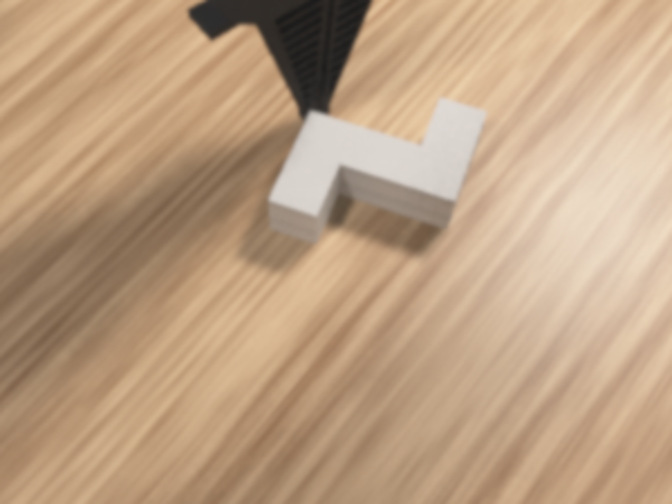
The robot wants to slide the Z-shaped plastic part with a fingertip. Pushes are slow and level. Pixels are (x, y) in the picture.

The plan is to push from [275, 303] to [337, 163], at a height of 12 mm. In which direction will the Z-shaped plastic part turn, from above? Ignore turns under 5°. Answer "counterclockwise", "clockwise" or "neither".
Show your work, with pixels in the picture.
In the picture, it goes mostly up.
The center of mass is at [379, 170].
The push's line passes left of the center of mass.
Pushing up, left of the center of mass, turns it clockwise.
Answer: clockwise
